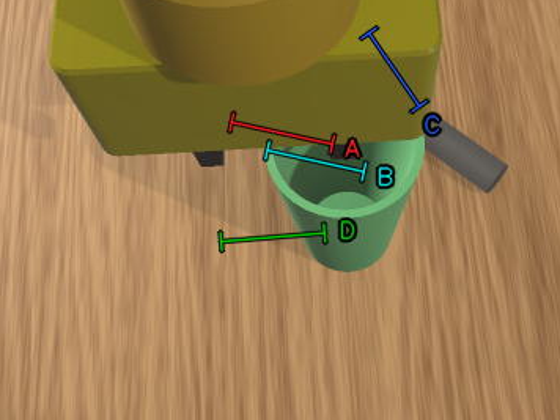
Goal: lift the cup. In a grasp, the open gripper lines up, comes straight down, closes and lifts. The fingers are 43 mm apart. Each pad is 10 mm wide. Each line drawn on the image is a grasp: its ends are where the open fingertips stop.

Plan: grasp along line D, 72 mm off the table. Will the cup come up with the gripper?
No.
